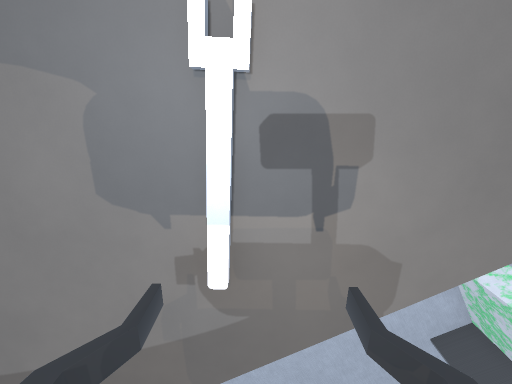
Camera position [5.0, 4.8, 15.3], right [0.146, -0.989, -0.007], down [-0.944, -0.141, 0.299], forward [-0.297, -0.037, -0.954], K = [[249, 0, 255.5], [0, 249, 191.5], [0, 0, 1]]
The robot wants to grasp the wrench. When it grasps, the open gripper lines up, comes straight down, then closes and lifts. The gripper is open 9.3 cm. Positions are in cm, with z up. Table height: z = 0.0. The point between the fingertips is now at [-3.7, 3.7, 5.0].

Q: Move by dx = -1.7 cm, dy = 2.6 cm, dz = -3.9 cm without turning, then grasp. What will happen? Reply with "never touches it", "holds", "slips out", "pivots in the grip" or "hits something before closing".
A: never touches it

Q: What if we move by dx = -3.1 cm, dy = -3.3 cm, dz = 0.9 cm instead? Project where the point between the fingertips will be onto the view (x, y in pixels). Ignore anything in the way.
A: [309, 366]

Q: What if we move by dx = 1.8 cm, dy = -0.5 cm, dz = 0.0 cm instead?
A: [269, 266]

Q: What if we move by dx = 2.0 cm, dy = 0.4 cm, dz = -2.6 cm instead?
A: [253, 235]
